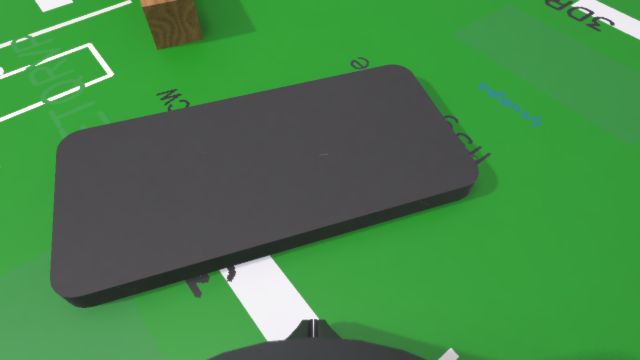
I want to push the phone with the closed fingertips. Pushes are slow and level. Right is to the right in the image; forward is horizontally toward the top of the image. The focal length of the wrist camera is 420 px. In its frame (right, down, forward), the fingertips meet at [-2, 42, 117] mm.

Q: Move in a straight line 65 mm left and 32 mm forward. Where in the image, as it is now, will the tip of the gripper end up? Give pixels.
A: [115, 229]

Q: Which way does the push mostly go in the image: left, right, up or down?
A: left

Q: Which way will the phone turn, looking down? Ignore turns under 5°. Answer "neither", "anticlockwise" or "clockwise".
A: clockwise
